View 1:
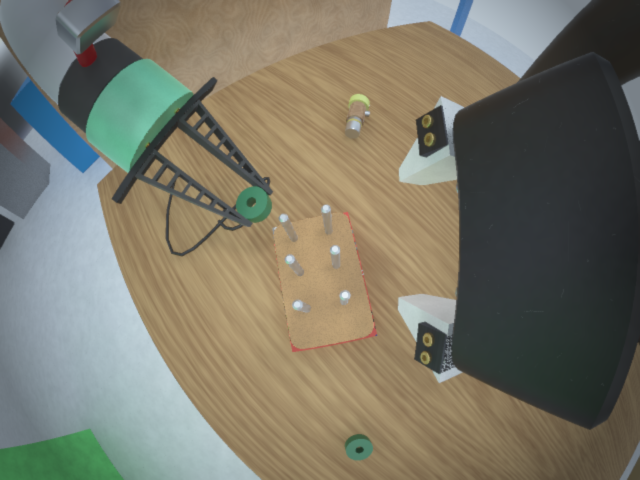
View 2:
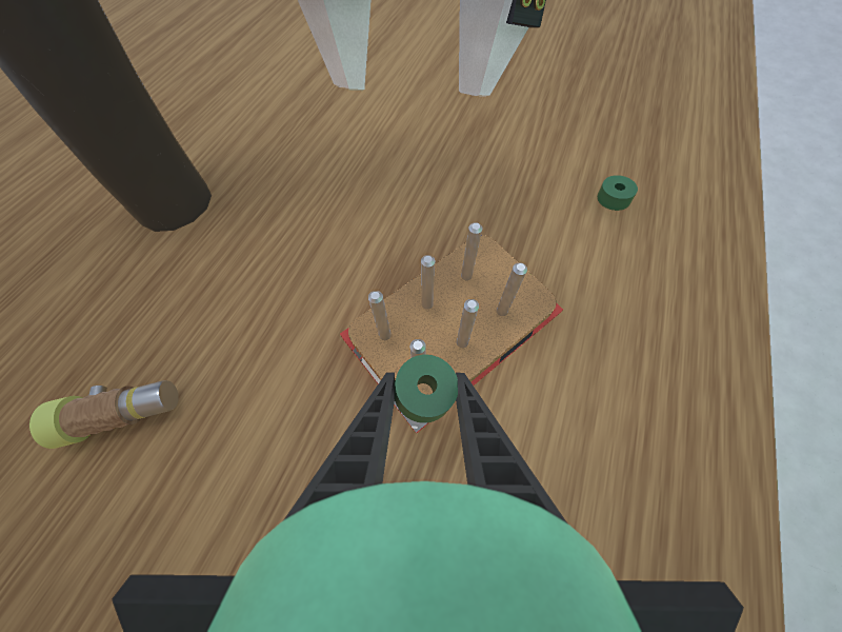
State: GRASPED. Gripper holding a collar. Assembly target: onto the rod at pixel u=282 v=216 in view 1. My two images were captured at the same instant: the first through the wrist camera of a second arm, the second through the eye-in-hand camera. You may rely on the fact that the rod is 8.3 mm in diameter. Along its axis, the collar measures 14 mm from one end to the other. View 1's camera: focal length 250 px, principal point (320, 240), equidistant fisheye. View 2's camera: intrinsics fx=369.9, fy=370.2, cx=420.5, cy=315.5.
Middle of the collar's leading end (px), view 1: (256, 207)
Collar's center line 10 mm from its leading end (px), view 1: (252, 203)
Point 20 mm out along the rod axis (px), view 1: (277, 206)
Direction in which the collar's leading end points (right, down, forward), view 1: [0.12, 0.19, 0.97]
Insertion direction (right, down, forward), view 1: [0.08, 0.32, 0.94]
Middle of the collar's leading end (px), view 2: (423, 392)
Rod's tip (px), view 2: (417, 345)
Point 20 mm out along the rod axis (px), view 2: (417, 329)
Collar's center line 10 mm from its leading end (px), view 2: (426, 386)
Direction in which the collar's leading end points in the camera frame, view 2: [-0.12, 0.45, 0.89]
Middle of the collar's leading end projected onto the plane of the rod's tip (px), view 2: (423, 393)
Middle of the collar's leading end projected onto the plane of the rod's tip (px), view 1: (257, 208)

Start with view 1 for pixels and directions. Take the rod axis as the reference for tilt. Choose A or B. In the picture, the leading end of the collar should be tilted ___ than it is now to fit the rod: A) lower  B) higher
A

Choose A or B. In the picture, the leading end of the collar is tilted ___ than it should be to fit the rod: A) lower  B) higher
B

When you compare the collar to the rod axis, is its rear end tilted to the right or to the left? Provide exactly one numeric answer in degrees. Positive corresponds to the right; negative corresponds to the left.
-2.4

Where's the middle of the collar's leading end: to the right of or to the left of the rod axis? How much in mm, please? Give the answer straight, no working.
Left, 23.8 mm

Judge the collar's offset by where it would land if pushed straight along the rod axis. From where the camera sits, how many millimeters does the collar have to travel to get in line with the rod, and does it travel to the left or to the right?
23.8 mm, to the right

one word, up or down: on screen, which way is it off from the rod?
up

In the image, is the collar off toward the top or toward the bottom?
Top
